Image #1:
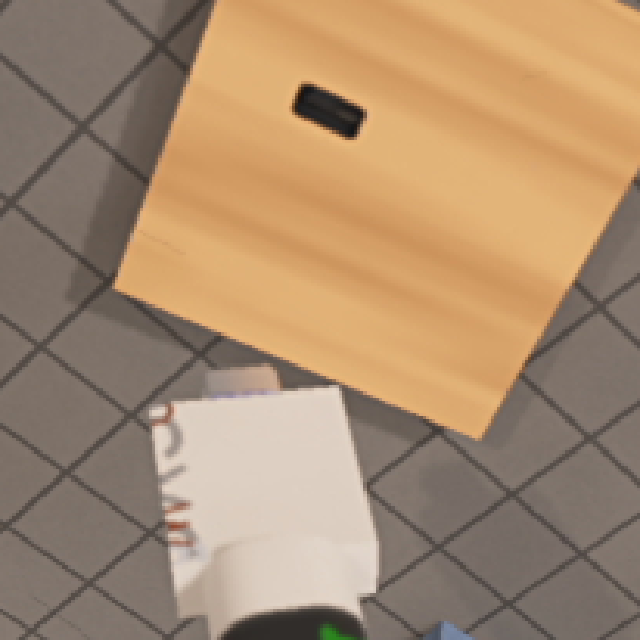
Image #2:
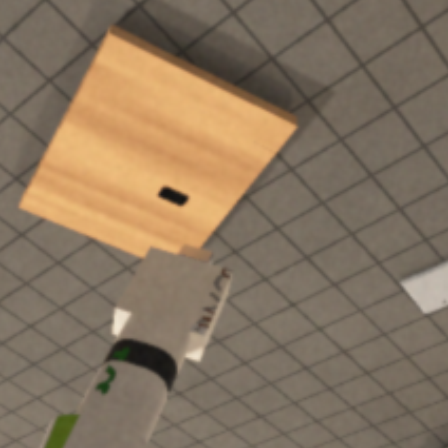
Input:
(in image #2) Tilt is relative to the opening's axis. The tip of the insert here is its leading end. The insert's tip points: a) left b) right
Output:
b
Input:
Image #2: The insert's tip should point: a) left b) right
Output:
a
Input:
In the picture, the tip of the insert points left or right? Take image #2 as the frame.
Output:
right
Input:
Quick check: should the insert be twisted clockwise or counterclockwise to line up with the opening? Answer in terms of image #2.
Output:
clockwise
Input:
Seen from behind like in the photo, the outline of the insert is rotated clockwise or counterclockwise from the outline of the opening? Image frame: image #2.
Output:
counterclockwise
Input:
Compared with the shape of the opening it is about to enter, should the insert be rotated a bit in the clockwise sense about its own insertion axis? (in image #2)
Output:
Yes
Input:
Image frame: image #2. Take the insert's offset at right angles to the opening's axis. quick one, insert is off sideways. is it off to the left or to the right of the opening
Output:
to the right
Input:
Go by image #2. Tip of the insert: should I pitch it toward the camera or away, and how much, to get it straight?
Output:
Toward, 7°
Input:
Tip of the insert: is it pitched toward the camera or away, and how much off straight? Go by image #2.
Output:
Away, 7°
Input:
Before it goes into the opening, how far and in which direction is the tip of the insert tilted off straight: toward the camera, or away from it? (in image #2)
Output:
7° away from the camera
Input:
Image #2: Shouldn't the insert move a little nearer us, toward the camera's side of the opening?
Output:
No
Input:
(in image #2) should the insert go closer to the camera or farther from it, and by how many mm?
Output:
farther from the camera, 11.2 mm
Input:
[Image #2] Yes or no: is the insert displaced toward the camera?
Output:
Yes
